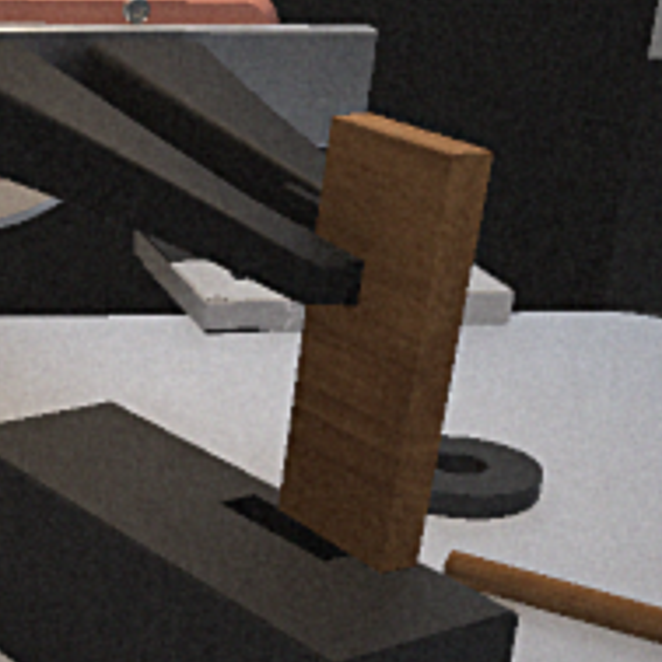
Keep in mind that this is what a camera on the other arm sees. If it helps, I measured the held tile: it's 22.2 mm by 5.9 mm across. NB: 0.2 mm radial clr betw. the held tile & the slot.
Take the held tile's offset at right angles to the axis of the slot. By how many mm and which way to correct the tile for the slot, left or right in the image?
7.6 mm left

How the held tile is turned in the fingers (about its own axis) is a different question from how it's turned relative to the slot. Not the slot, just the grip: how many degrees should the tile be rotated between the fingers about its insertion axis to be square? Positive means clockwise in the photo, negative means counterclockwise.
10°

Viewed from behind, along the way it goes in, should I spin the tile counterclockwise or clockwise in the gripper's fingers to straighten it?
clockwise

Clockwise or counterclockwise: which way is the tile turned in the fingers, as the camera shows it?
counterclockwise

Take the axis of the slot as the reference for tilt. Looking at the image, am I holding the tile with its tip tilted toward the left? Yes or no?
Yes

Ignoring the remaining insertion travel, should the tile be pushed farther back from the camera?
Yes.

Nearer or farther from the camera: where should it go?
farther

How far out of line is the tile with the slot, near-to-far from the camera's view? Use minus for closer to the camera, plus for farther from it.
-3.1 mm
